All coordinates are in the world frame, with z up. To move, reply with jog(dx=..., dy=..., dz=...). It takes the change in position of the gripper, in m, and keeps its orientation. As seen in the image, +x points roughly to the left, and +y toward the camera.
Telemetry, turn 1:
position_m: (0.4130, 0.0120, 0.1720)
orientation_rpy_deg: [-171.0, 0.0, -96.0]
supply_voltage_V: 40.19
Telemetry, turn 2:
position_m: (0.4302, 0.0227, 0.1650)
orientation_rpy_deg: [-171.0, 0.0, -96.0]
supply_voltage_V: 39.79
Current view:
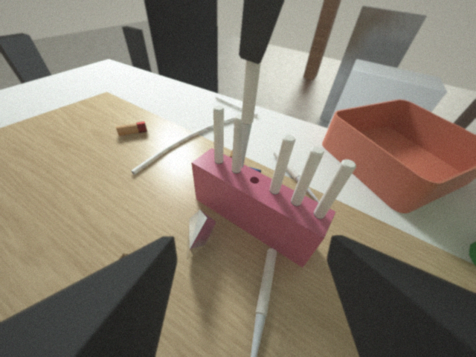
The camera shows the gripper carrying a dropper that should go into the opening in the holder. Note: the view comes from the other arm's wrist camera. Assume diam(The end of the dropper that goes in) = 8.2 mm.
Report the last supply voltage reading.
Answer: 39.79 V
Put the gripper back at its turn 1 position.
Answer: jog(dx=-0.0172, dy=-0.0107, dz=0.0070)
